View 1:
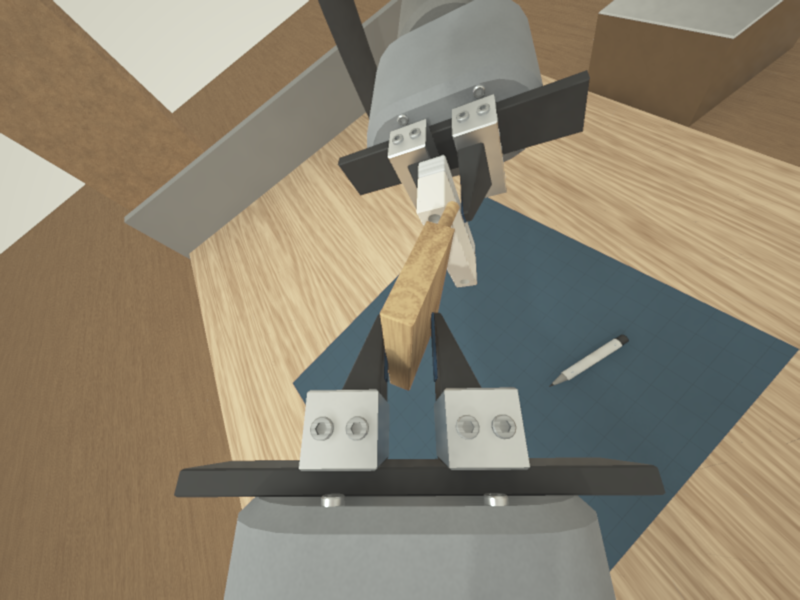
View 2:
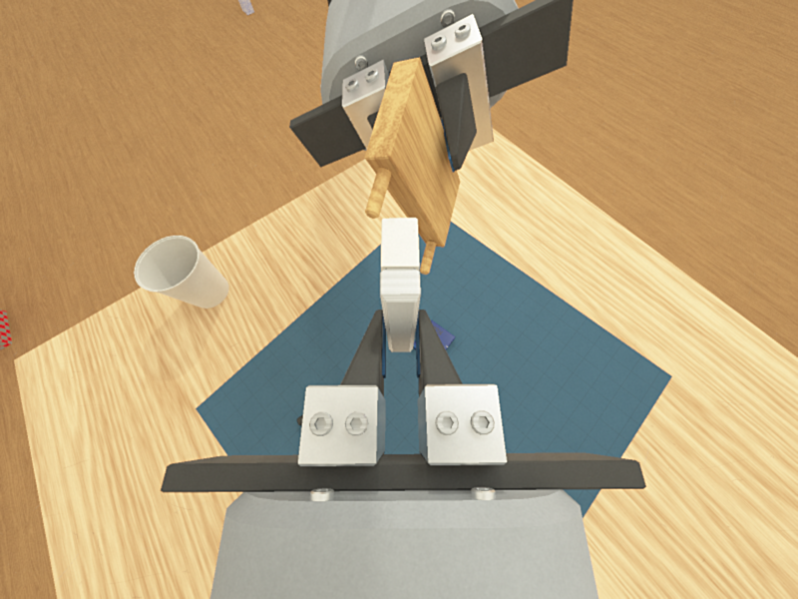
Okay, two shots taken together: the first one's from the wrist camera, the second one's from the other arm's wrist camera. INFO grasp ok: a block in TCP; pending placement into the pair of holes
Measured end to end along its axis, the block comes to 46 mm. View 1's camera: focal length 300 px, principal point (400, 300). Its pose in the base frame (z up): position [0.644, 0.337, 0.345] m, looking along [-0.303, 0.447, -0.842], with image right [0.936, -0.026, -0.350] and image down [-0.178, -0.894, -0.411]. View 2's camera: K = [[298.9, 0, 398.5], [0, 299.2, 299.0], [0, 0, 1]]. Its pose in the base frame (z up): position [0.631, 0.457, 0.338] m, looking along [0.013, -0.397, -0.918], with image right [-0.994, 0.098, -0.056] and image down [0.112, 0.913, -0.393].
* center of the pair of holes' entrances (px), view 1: (451, 255)
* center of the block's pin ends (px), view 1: (445, 253)
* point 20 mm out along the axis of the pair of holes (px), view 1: (452, 301)
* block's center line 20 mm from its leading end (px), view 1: (426, 295)
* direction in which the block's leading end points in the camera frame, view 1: [0.38, -0.79, 0.47]
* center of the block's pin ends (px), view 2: (402, 250)
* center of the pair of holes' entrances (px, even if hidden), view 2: (400, 267)
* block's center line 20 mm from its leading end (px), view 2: (417, 197)
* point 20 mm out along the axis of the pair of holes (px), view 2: (399, 221)
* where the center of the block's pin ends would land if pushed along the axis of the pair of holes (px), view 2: (403, 258)
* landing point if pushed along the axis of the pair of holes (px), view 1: (444, 246)
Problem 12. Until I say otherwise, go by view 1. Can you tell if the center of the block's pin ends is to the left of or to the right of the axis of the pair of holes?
left
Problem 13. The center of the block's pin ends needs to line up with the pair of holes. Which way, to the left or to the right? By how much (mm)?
2.6 mm right
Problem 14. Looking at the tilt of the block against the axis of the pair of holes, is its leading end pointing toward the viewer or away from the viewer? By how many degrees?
8.6° away
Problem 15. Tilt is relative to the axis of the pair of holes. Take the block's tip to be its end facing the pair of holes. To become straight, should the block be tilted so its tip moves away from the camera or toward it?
It should be tilted so its tip moves toward the camera.
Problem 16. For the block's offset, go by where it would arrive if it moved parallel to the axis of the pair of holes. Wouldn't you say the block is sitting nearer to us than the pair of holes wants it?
Yes
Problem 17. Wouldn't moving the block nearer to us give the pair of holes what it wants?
No
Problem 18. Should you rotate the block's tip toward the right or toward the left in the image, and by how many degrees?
Toward the left, 17.9°
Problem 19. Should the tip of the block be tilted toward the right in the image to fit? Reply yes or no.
no
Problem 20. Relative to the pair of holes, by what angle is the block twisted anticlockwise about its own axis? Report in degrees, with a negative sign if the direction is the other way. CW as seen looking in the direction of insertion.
-21.2
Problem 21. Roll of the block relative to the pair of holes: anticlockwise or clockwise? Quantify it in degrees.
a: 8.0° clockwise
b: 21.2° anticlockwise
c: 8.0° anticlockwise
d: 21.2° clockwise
d
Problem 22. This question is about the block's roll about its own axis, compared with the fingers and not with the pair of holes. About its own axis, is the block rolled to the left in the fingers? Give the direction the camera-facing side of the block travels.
no
